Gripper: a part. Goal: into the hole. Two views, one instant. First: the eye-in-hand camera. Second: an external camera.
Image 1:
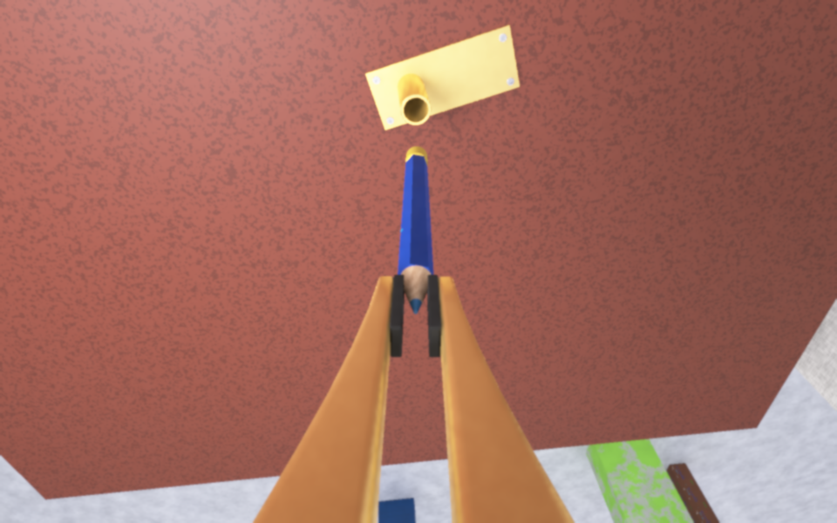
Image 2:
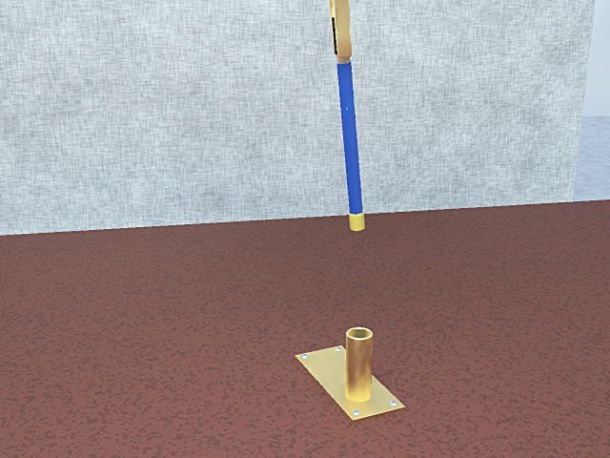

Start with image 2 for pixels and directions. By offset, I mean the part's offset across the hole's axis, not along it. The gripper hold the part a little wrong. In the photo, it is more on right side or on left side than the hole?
Left side
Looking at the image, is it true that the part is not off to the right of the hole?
Yes
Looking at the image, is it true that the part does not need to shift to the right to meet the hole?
No
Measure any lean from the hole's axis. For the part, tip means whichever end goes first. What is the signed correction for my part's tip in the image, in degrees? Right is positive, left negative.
-5°
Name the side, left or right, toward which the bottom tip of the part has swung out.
right
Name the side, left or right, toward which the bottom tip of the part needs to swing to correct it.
left
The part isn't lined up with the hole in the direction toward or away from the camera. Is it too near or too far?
Too near
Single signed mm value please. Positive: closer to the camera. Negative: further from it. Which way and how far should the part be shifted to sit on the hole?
-5.4
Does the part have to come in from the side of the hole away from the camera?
No
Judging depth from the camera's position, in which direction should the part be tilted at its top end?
Away from the camera's position
